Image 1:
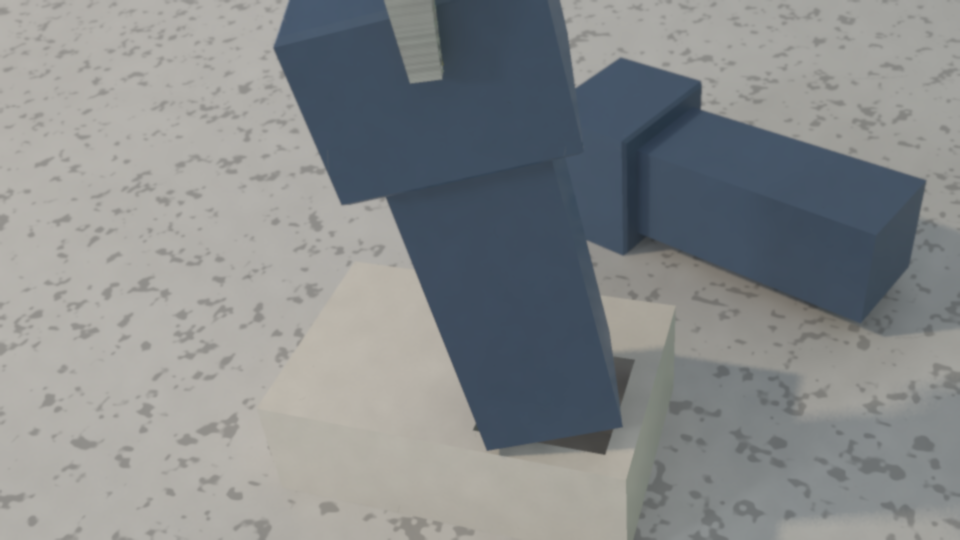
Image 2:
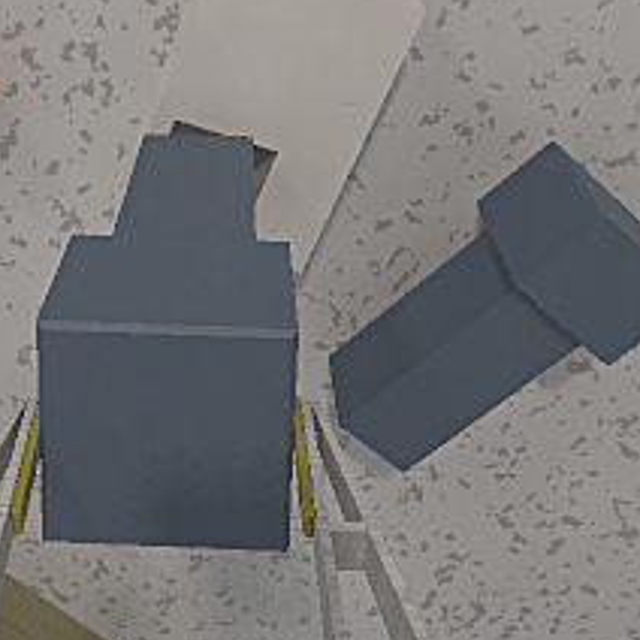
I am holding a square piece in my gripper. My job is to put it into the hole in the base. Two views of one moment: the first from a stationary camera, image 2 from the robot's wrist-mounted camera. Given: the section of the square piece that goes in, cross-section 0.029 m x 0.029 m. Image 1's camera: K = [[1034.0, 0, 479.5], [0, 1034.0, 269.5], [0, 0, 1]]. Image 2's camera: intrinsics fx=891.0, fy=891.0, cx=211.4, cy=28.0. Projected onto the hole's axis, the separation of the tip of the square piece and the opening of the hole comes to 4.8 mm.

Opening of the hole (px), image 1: (555, 394)
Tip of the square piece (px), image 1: (550, 388)
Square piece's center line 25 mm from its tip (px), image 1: (524, 306)
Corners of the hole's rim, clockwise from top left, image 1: (512, 340), (635, 359), (605, 455), (472, 430)
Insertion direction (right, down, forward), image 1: [0.10, 0.78, 0.62]
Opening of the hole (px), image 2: (208, 180)
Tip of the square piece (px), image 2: (197, 185)
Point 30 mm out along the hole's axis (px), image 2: (206, 246)
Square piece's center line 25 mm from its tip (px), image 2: (192, 226)
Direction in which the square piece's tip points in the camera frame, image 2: [0.03, -0.22, 0.97]
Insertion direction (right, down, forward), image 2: [0.02, -0.38, 0.92]
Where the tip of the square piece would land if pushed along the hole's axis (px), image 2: (198, 176)
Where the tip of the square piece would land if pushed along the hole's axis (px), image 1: (551, 404)

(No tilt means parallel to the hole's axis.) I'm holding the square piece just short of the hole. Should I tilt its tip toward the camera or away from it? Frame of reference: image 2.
Toward the camera.

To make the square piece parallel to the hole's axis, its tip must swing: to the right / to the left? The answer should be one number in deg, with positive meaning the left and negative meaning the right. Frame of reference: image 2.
1

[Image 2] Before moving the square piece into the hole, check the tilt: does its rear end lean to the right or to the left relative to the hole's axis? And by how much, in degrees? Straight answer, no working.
1° left

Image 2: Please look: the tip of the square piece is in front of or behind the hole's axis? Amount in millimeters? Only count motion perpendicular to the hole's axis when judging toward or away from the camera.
1 mm in front

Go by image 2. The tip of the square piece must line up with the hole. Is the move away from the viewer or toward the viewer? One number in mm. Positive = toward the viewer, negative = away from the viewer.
-1

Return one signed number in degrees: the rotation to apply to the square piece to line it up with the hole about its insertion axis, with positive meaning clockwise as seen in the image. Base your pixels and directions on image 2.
18

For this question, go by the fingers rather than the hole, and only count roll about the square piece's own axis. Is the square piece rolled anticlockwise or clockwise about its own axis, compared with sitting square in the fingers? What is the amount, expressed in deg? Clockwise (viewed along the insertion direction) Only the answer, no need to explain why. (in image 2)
0°

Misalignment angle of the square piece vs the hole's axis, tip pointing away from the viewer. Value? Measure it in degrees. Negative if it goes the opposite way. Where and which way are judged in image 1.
1
